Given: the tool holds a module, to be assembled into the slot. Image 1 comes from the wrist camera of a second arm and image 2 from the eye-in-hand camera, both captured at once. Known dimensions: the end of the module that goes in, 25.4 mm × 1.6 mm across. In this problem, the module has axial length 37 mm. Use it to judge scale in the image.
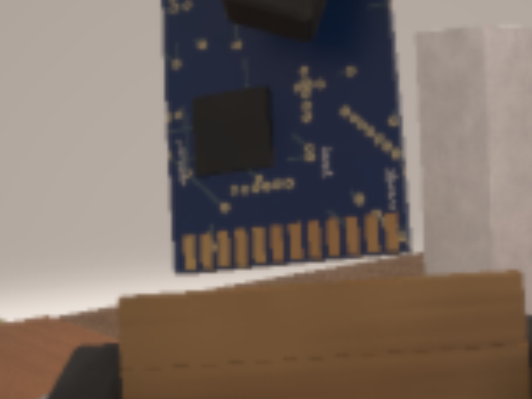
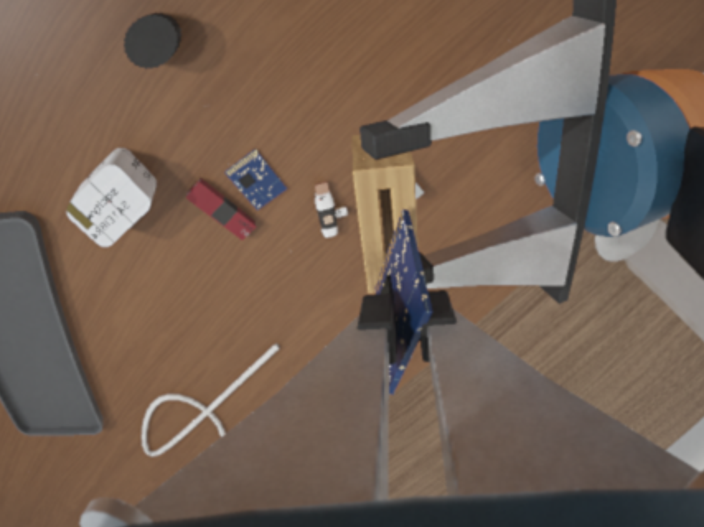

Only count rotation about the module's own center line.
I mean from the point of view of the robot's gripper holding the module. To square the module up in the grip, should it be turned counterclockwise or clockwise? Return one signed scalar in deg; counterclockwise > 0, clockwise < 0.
+20
